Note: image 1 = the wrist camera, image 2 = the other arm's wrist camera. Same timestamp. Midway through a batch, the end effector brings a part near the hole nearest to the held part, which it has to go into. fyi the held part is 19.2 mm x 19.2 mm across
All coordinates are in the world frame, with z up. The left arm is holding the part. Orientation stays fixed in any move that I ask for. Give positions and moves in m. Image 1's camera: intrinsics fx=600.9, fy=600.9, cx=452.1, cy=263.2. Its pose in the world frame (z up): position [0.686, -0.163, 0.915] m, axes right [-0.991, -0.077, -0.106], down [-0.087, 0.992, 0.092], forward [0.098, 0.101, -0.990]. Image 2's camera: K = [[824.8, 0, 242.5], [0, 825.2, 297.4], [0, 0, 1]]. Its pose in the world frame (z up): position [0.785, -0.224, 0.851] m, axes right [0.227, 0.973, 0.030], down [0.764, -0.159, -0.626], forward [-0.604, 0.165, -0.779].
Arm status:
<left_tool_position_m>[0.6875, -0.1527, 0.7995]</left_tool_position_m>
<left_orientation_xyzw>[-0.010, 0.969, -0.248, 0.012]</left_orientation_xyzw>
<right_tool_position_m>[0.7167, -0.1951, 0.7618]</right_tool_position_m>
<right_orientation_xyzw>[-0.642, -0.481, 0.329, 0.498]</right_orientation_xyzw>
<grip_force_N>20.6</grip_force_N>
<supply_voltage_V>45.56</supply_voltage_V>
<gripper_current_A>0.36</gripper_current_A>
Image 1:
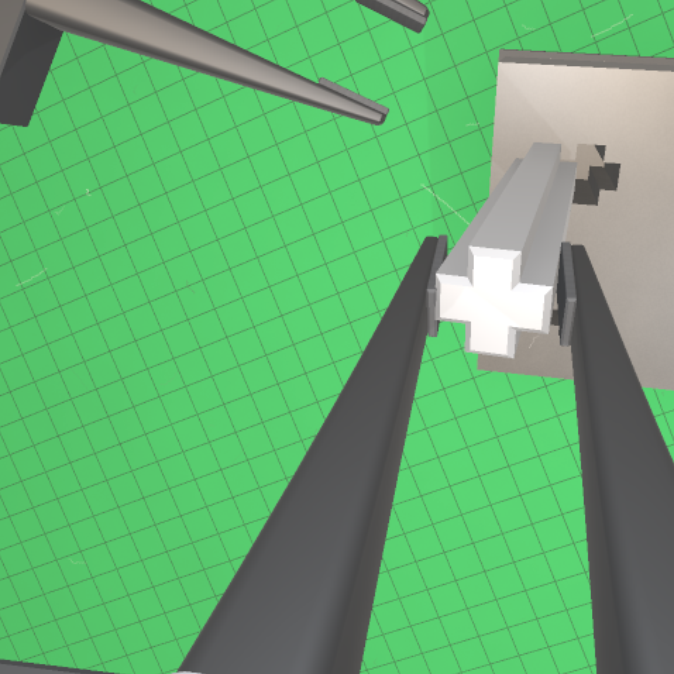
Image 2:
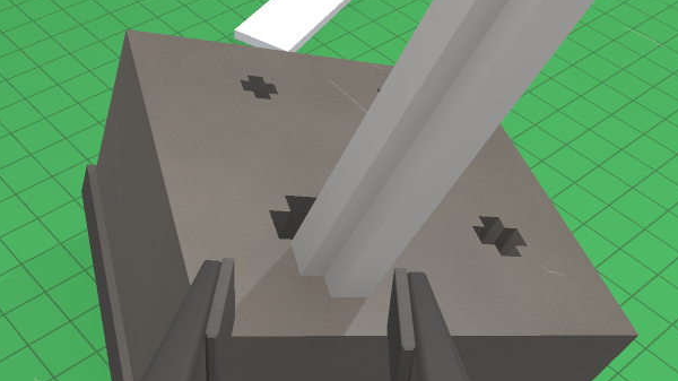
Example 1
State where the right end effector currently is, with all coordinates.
[0.7167, -0.1951, 0.7618]
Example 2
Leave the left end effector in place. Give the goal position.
[0.6875, -0.1527, 0.7995]
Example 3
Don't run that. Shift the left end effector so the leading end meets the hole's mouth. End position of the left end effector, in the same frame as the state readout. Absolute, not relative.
[0.6740, -0.1531, 0.7970]
